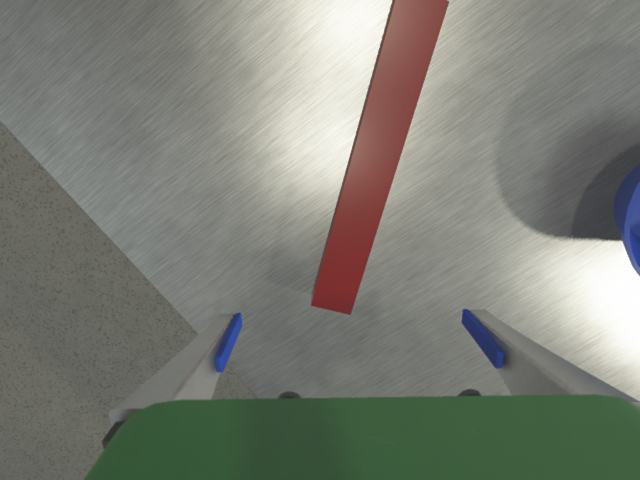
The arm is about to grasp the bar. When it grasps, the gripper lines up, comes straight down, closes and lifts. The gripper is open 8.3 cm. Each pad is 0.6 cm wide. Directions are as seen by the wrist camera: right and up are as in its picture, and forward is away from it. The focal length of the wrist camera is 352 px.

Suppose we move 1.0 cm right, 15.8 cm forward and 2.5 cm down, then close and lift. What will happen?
It slips out as the fingers close.
